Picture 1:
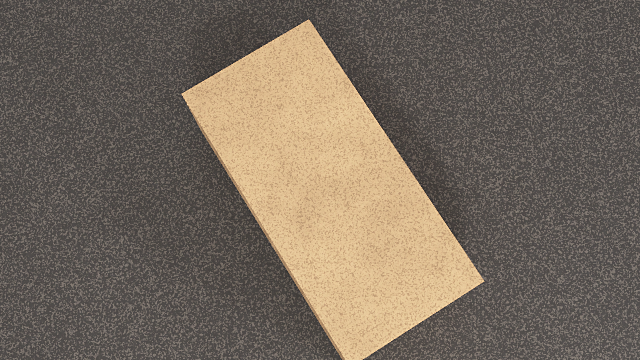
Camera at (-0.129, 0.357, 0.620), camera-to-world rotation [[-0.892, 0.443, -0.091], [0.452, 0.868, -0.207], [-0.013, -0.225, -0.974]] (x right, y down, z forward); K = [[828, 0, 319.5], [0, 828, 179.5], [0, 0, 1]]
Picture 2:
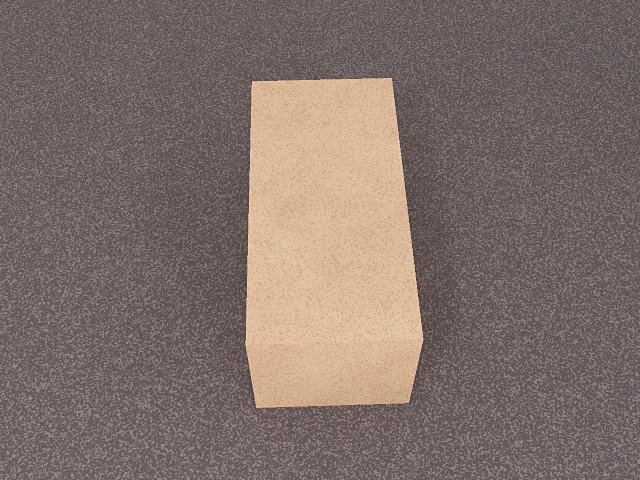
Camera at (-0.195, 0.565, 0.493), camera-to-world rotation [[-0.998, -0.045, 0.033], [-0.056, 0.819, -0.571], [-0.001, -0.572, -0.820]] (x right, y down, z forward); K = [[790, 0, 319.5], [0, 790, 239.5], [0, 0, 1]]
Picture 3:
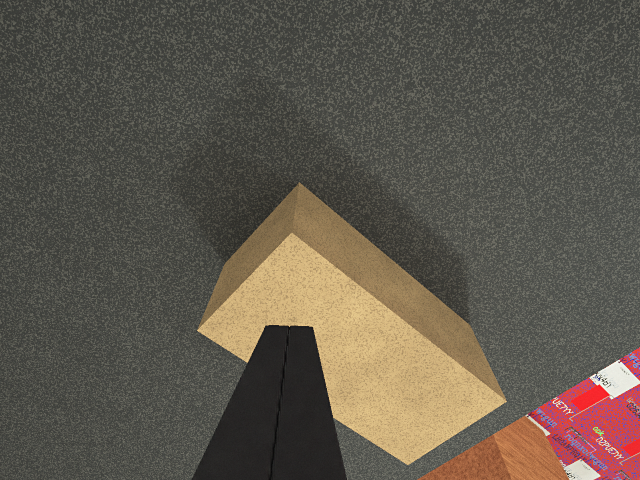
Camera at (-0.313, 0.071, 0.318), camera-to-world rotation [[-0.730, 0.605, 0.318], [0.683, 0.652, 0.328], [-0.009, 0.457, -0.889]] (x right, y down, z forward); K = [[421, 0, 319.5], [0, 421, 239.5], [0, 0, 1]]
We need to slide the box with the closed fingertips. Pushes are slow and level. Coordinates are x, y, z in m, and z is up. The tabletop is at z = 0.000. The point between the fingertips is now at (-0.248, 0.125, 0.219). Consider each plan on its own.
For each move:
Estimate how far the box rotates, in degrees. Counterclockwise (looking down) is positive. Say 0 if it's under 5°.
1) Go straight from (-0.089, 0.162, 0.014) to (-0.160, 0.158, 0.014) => -21
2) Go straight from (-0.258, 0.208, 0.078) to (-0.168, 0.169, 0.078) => 28
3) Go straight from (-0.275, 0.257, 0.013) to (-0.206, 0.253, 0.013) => 0
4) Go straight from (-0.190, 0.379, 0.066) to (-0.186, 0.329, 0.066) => 0
